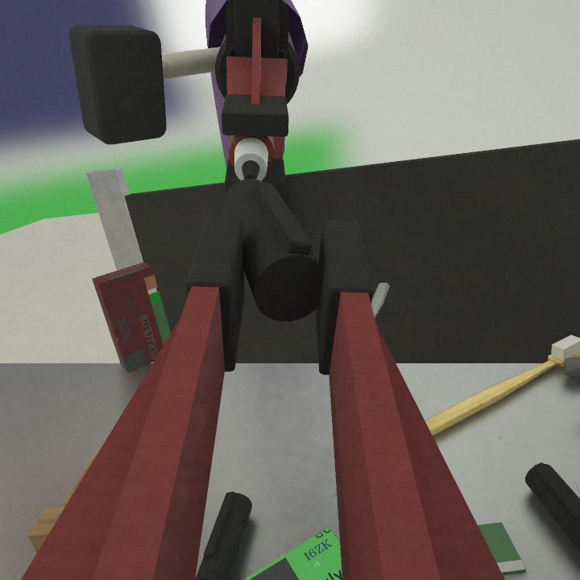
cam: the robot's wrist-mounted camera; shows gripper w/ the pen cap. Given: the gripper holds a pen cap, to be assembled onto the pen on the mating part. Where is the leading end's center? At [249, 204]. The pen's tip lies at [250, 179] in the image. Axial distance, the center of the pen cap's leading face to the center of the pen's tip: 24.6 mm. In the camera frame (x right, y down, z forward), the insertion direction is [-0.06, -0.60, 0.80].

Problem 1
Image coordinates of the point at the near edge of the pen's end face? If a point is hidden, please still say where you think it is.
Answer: [250, 174]

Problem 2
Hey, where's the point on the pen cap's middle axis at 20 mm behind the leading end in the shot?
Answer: [263, 233]

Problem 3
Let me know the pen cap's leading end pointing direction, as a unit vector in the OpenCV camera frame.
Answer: [-0.26, -0.51, 0.82]

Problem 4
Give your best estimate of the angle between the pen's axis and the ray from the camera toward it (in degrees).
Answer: 24

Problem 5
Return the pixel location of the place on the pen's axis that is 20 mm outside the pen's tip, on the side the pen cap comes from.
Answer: [249, 207]

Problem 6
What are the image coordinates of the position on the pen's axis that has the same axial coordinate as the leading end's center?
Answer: [248, 215]

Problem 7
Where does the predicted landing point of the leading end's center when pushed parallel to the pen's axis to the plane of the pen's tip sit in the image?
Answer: [250, 169]

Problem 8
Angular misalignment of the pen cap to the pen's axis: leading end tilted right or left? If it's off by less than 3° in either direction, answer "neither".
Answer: Left

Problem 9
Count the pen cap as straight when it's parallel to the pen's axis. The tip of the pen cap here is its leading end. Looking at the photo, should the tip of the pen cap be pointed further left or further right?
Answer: It should be pointed further right.

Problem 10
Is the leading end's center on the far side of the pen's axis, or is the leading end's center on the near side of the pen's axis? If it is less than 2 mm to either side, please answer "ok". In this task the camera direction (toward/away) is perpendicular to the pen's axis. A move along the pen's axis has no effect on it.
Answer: Near side

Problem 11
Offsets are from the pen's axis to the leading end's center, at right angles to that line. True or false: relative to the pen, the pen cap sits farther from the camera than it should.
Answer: False

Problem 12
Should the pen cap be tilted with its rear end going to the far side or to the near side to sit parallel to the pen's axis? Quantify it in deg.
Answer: 6° to the far side

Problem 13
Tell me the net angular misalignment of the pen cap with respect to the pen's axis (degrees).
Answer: 13
